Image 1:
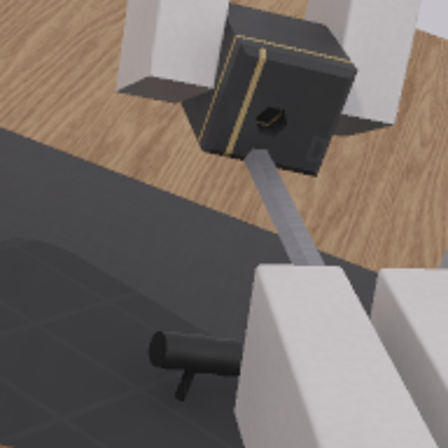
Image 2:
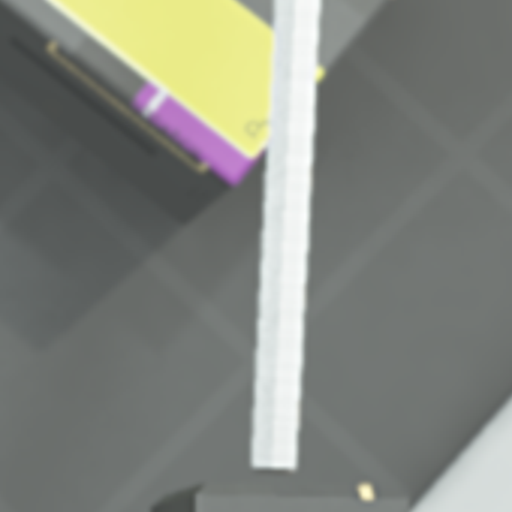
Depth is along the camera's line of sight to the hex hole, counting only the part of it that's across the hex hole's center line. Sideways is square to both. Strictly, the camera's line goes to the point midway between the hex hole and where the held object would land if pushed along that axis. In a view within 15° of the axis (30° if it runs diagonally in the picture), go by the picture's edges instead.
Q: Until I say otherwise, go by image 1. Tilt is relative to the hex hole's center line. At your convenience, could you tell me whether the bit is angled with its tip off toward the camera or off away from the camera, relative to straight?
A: Away
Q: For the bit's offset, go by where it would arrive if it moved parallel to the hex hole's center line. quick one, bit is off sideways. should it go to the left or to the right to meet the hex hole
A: to the right
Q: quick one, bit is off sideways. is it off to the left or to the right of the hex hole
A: to the left
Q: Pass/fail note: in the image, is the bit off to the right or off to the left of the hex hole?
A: Off to the left
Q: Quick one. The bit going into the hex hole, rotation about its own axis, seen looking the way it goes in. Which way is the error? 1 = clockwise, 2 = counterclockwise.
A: 2
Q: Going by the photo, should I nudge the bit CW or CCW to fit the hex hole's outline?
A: Nudge it 11.6° CW.
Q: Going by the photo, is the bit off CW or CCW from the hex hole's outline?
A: It's off 11.6° CCW.
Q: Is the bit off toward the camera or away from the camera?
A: away from the camera
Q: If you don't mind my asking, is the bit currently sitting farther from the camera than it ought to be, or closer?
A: farther
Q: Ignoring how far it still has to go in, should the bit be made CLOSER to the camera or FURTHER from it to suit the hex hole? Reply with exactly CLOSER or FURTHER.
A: CLOSER
